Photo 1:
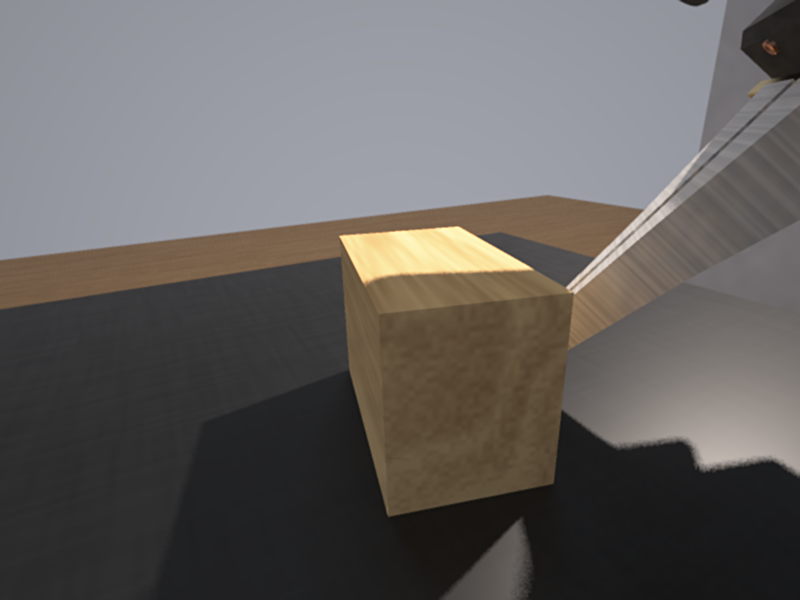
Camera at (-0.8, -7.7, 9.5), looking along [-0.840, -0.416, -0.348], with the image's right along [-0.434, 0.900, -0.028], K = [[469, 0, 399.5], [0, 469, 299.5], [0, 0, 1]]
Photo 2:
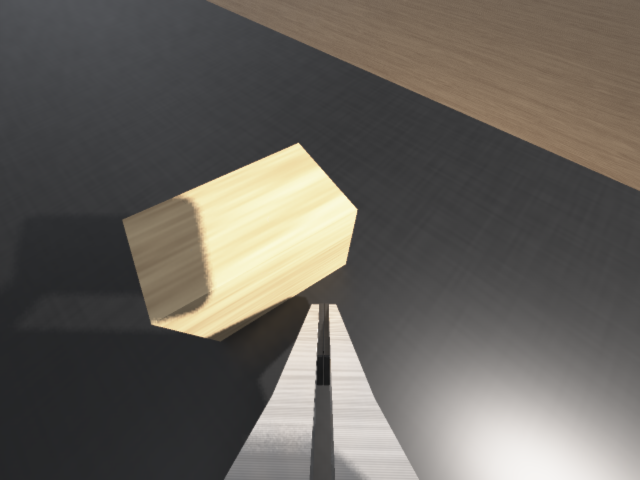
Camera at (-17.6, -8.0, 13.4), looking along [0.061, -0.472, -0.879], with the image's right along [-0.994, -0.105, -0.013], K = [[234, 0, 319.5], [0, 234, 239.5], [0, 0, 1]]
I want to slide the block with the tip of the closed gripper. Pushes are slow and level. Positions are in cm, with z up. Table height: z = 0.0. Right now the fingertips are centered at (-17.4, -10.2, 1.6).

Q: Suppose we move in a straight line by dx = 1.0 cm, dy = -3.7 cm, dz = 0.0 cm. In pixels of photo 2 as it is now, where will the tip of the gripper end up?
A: (312, 245)

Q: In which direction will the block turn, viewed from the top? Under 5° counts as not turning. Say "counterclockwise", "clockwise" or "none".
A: counterclockwise

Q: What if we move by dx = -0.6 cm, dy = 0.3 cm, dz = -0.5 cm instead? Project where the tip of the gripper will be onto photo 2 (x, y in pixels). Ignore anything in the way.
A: (335, 323)

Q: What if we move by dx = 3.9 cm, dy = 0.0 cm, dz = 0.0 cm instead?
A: (246, 306)

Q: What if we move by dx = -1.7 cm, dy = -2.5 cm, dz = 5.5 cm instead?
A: (381, 208)

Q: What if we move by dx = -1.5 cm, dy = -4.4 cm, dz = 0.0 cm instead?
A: (356, 239)

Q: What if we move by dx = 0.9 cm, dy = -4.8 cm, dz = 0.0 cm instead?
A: (317, 229)
